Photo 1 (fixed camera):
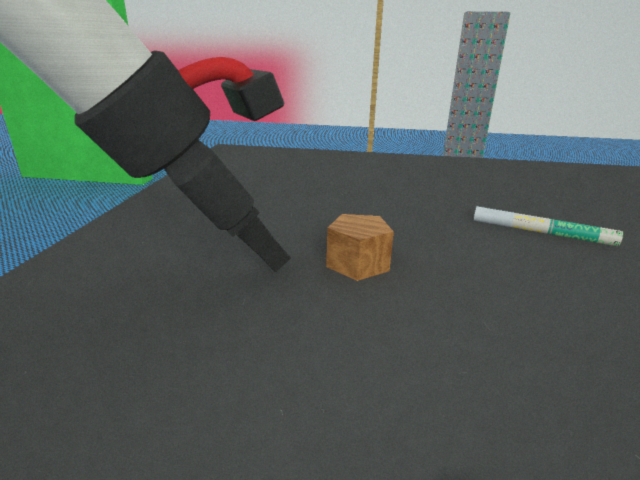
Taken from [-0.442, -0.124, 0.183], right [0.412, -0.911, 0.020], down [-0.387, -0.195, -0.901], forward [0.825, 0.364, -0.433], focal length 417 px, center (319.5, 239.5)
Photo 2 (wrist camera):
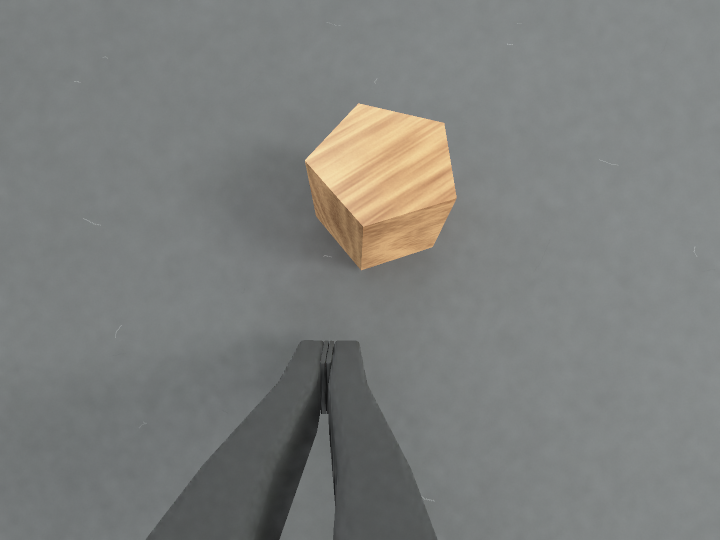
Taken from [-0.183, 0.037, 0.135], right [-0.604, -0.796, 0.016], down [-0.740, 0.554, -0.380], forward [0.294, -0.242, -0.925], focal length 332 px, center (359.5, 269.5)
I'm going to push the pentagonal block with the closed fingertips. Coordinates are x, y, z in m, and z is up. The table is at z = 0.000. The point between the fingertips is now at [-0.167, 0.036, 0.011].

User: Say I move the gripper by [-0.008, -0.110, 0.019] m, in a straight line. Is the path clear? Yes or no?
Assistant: Yes

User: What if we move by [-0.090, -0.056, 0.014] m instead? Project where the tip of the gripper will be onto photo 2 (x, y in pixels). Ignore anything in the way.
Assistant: [673, 497]
